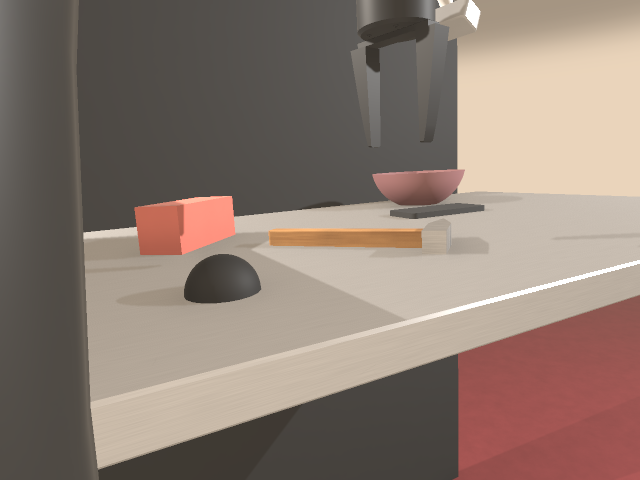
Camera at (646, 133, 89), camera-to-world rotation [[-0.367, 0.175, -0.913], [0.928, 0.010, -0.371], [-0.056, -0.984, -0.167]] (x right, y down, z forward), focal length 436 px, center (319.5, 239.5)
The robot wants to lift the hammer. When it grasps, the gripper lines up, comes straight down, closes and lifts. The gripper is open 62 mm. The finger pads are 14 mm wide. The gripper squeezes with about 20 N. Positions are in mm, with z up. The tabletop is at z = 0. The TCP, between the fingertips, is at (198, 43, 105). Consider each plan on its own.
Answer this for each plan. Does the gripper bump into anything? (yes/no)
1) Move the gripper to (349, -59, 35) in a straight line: no
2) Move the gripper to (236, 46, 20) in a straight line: no
